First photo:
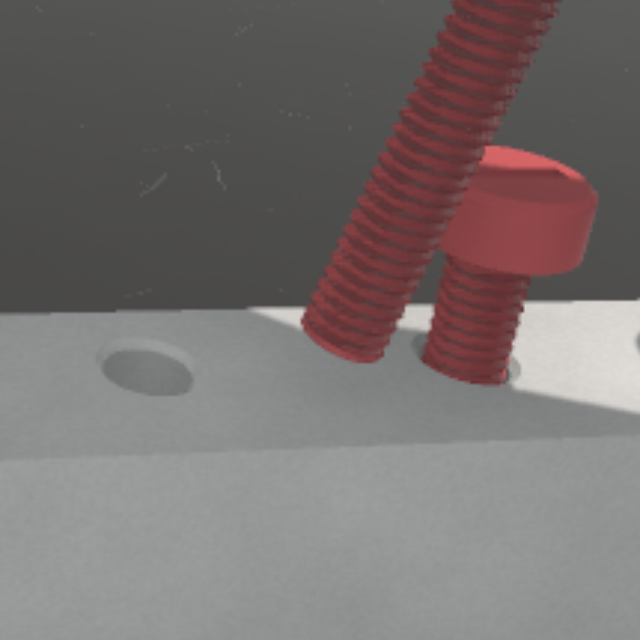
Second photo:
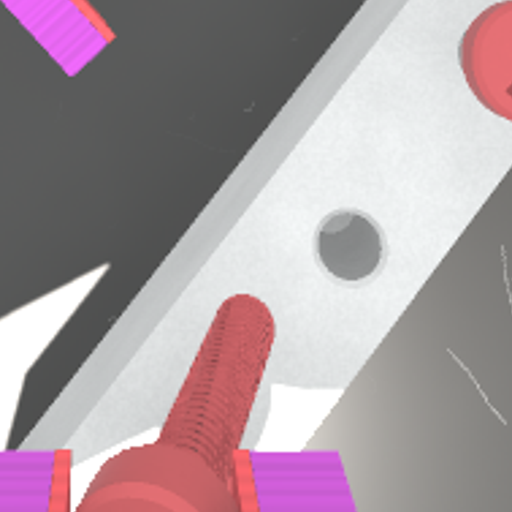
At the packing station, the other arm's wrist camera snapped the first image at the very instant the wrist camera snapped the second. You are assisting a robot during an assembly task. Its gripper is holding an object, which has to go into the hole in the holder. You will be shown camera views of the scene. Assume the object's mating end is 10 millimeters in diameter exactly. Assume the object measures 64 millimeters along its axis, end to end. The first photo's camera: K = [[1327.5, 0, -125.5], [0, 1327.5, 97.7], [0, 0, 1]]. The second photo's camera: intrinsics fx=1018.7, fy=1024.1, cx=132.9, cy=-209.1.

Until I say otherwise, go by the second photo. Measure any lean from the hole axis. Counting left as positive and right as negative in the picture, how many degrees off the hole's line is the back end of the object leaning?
11°

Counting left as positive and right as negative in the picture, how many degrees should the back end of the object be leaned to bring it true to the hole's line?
-11°

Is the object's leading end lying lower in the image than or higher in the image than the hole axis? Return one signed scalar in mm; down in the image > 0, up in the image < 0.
10.3

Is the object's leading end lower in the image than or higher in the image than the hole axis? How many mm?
Lower, 10.3 mm

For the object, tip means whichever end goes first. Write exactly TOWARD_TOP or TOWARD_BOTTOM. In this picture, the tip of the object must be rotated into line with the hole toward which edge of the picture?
TOWARD_BOTTOM

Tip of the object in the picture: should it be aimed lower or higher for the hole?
lower

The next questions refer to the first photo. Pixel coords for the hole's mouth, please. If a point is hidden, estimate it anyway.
(148, 365)

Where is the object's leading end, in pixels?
(339, 339)

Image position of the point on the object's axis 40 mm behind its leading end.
(494, 26)

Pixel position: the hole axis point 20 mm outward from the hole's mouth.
(171, 216)

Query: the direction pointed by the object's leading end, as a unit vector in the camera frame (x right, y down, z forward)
[-0.27, 0.89, 0.38]

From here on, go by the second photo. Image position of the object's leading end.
(245, 323)

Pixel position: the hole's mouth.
(350, 247)

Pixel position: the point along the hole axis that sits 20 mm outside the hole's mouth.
(365, 277)

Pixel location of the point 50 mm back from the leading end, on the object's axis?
(174, 503)

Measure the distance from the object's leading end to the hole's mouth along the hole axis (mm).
7.6 mm

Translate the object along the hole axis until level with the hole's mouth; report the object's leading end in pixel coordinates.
(245, 310)

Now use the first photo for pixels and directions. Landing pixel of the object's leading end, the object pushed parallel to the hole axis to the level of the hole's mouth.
(328, 395)
